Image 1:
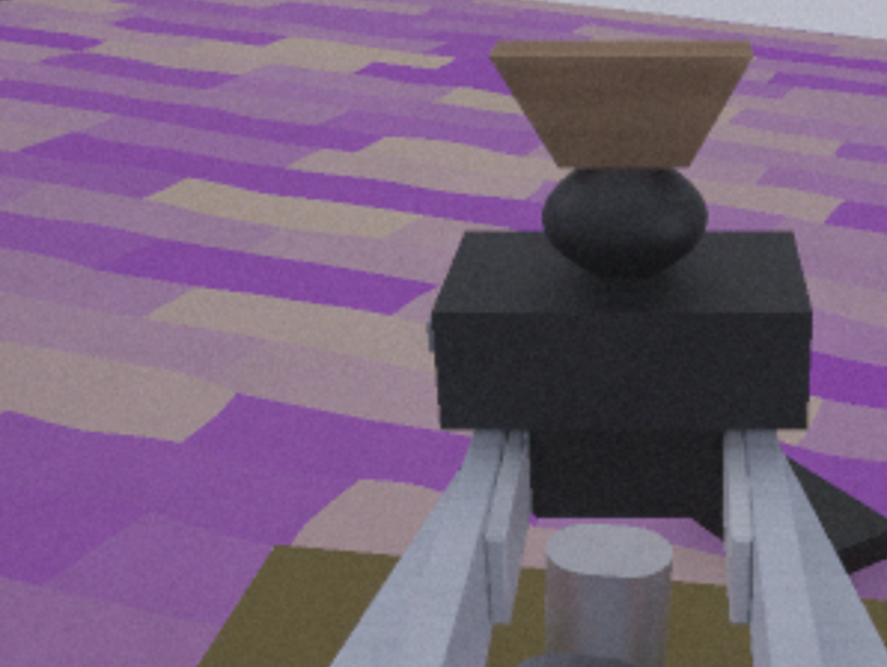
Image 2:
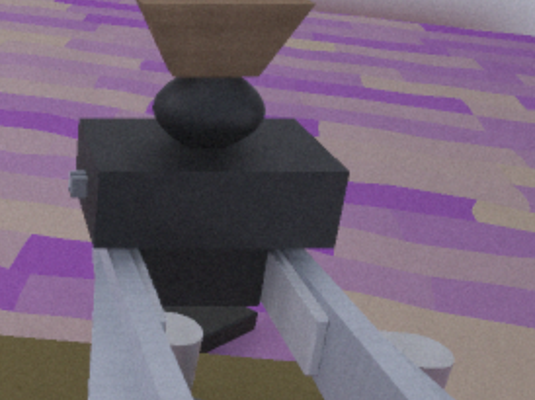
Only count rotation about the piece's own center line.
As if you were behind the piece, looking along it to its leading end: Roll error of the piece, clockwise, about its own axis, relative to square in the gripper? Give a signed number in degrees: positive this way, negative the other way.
0
